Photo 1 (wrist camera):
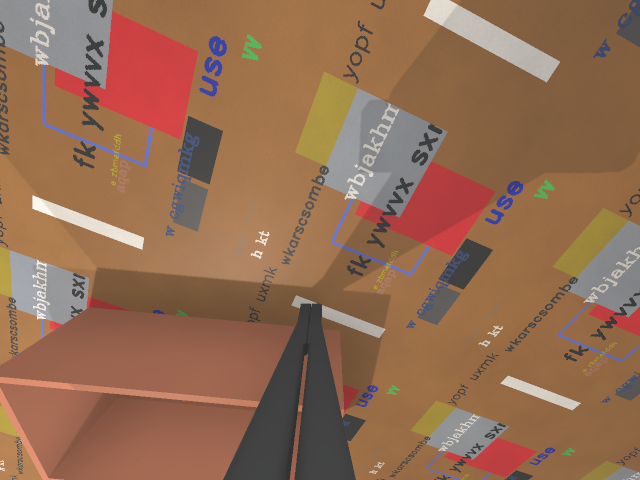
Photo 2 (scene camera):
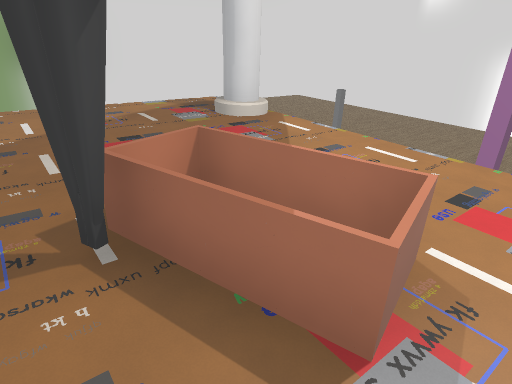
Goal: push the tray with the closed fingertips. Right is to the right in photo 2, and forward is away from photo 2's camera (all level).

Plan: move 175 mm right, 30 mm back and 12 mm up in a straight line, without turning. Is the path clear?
No
